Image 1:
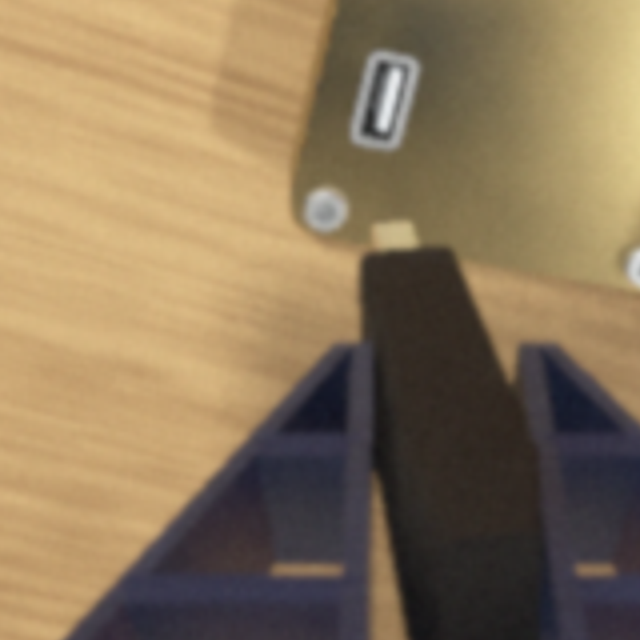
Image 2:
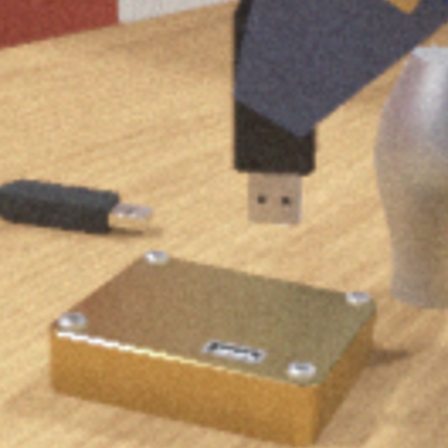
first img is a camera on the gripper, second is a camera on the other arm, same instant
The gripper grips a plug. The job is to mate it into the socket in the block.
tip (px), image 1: (391, 268)
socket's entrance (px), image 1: (384, 101)
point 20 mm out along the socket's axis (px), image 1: (395, 160)
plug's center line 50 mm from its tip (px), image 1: (488, 605)
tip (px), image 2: (274, 222)
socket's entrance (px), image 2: (234, 351)
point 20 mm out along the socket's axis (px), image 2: (239, 273)
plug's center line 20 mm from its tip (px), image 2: (275, 133)
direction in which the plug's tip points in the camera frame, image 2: [-0.05, 0.89, 0.45]
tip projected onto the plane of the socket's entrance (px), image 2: (263, 357)
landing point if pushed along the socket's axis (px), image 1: (373, 146)
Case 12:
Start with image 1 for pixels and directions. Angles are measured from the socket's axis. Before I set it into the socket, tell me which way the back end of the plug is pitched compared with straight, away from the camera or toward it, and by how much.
Toward the camera by 3°
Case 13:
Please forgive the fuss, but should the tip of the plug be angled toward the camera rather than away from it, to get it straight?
Yes
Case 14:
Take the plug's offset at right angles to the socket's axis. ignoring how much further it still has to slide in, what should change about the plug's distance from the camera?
make it closer
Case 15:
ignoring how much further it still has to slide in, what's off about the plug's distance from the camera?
it's too far
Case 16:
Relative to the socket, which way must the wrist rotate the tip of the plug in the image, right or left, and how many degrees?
Right, 4 degrees
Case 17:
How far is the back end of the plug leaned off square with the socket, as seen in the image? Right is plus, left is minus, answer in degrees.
4°
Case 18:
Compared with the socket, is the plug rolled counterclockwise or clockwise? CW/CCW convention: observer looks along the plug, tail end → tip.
counterclockwise
